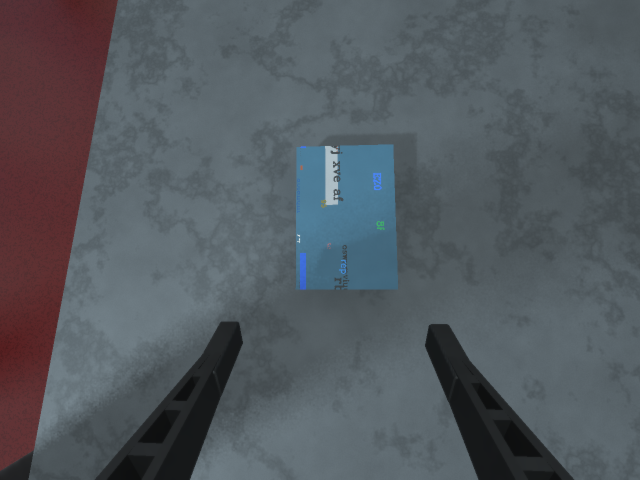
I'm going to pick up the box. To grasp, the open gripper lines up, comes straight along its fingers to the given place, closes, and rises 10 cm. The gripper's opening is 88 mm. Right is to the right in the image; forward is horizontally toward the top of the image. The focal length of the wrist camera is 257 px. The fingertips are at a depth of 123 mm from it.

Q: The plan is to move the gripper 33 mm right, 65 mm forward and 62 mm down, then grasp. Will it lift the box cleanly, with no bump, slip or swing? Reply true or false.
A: false

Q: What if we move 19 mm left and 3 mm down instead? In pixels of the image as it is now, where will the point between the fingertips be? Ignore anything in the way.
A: [293, 331]

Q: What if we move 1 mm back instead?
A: [332, 336]
